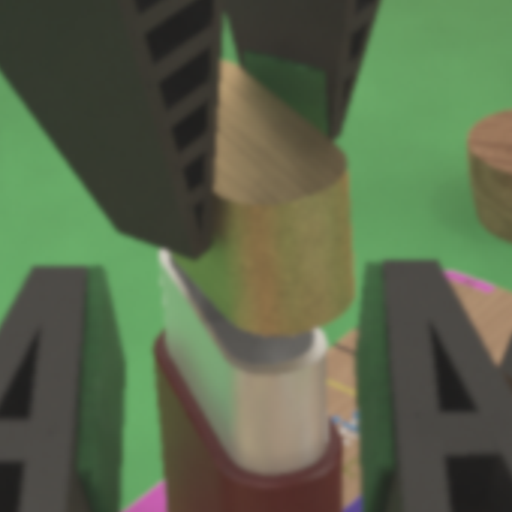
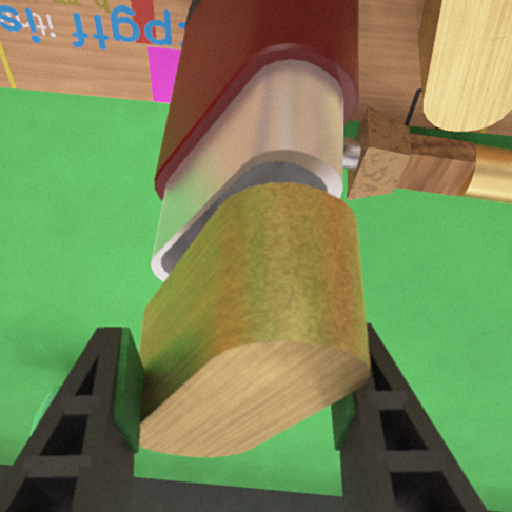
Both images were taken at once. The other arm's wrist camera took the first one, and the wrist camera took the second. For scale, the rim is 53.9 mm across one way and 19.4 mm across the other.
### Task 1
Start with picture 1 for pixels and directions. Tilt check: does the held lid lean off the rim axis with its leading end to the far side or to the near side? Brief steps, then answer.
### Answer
If it were straight, the held lid would be seen about 59° from end-on
It's seen about 56° from end-on
Its rear end leans 59 - 56 = 3° to the near side, so its leading end points to the far side
=> far side
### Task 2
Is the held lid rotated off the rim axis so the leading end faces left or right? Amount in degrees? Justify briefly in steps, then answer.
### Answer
Leading end at (241, 249)
20 mm back along its center line: (230, 157)
If it were straight, that would be at (236, 154)
The difference has a component of 6.0 px left
At about 5.58 px/mm, that's 6.0 / 5.58 = 1.1 mm
Its rear end leans asin(1.1 / 20) = 3° that way, so its leading end points right
=> right, 3°
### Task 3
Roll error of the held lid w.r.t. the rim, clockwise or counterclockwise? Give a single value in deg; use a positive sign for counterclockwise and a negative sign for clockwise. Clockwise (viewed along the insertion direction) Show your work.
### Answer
Across its leading end, its midline runs from (182, 270) to (297, 228)
Matched to the rim, that would run from (180, 267) to (300, 232)
So it's rolled about 6° counterclockwise
=> +6
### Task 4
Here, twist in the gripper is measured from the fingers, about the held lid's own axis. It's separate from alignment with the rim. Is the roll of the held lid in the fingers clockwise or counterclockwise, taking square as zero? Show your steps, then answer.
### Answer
Across its leading end, its midline runs from (182, 270) to (297, 228)
Square in the fingers, that would run from (201, 282) to (277, 218)
So it's rolled about 27° clockwise
=> clockwise
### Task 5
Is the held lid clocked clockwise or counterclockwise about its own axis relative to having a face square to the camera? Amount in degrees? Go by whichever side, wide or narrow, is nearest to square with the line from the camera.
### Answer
counterclockwise, 24°
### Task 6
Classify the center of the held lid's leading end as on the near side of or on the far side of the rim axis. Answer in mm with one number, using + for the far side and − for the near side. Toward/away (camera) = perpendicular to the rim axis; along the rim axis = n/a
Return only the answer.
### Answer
-2.4
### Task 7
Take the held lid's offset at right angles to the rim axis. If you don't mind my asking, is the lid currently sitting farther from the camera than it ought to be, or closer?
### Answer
closer
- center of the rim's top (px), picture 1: (238, 295)
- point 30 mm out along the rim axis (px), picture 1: (232, 157)
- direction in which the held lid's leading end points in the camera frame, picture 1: [0.08, 0.84, 0.54]
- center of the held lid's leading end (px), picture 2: (237, 277)
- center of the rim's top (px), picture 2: (236, 233)
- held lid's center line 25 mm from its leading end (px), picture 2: (234, 403)
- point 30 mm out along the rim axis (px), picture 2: (220, 369)
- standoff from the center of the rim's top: 11.8 mm
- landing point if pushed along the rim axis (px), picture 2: (243, 227)
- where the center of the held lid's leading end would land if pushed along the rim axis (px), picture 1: (243, 302)
